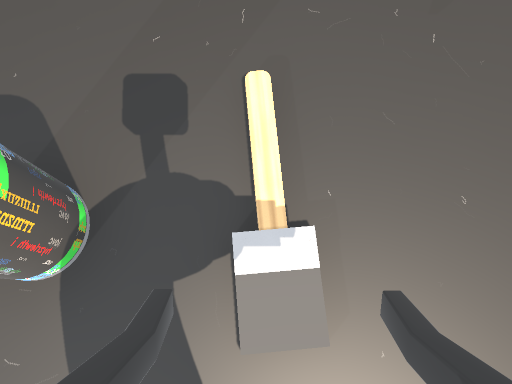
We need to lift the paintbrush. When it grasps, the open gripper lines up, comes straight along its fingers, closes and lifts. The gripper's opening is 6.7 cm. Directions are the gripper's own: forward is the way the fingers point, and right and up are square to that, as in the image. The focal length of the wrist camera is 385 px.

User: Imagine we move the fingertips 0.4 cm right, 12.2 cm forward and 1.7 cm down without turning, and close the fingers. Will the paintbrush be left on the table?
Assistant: No
